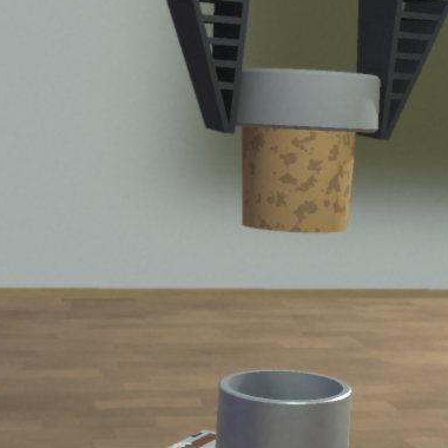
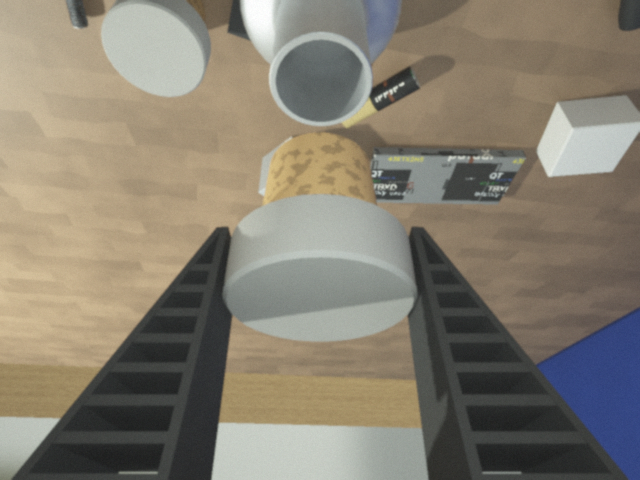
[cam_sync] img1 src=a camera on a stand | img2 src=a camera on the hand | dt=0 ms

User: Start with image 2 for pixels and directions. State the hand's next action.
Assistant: It's lined up and straight, so guide it straight in.
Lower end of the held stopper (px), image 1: (294, 226)
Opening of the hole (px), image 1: (285, 385)
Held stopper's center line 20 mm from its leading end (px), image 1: (297, 156)
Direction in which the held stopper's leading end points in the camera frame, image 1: [-0.05, 1.00, -0.05]
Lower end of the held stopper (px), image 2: (319, 172)
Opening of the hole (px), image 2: (321, 84)
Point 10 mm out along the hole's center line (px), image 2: (321, 101)
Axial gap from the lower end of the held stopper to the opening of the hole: 44.9 mm
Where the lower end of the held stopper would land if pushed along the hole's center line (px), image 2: (319, 84)
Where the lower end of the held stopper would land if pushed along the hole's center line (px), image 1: (286, 384)

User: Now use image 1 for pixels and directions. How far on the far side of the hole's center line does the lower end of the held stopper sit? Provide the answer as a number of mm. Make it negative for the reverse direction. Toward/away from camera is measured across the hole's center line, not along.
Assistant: 0.3
